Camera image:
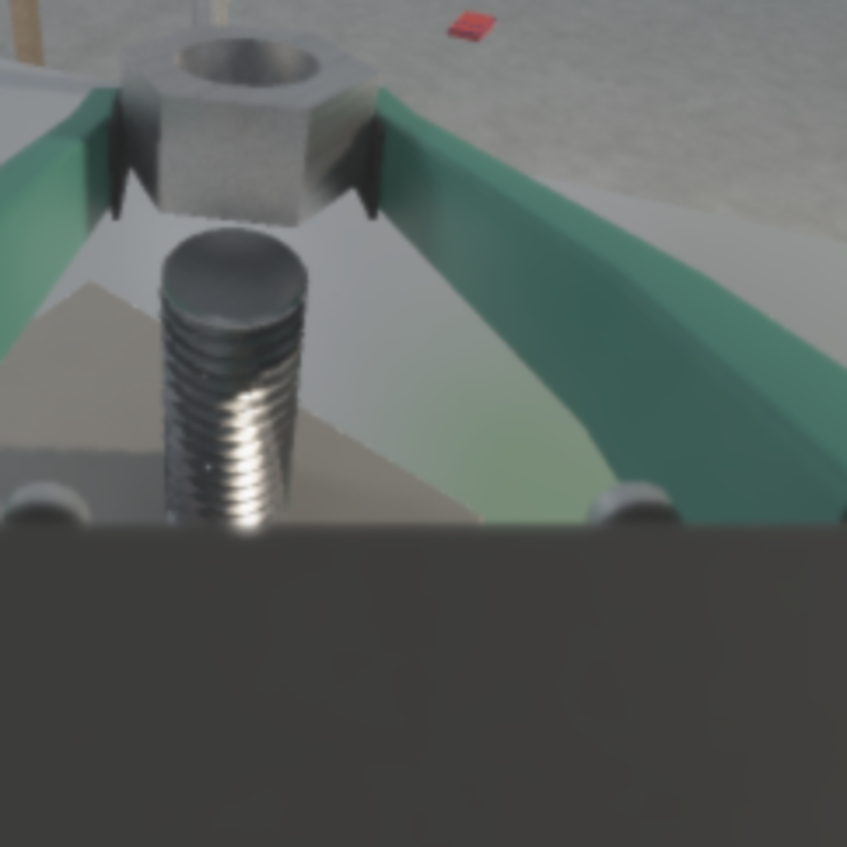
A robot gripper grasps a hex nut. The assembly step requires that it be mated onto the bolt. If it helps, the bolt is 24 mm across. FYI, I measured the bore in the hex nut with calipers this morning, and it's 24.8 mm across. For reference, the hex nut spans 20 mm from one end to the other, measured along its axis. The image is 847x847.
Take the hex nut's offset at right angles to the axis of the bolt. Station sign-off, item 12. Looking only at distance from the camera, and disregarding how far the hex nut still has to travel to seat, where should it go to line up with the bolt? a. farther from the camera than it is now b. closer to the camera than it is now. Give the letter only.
b
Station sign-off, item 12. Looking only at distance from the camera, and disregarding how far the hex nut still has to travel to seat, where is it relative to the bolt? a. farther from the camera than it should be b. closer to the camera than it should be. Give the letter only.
a
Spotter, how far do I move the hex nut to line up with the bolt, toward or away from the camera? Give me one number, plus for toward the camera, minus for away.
+24.3 mm
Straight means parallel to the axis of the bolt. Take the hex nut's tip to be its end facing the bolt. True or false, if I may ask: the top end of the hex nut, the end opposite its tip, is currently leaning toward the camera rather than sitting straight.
False
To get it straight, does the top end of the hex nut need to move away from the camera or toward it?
Toward
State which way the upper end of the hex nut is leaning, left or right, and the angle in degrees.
Right, 2 degrees
